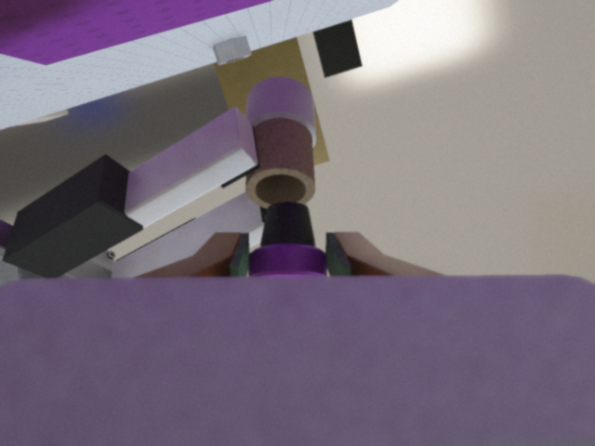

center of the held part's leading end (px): (288, 209)
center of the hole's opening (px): (280, 190)
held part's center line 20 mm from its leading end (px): (287, 265)
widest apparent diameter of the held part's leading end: 41 px
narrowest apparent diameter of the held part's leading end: 14 px
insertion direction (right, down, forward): [-0.02, -0.84, 0.55]
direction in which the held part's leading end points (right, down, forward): [0.00, -0.95, 0.31]
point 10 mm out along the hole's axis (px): (280, 212)
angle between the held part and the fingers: 60°
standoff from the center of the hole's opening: 13.3 mm
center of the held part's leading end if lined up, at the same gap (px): (280, 219)
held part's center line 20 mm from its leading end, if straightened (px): (288, 260)
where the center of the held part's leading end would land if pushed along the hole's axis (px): (287, 179)
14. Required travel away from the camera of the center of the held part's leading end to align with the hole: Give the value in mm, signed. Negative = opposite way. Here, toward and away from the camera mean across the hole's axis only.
+6.8
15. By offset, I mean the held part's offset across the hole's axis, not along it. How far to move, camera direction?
6.8 mm away from the camera.
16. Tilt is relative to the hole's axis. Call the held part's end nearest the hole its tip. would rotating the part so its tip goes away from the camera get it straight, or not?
yes
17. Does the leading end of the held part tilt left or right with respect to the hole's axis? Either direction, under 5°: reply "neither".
neither
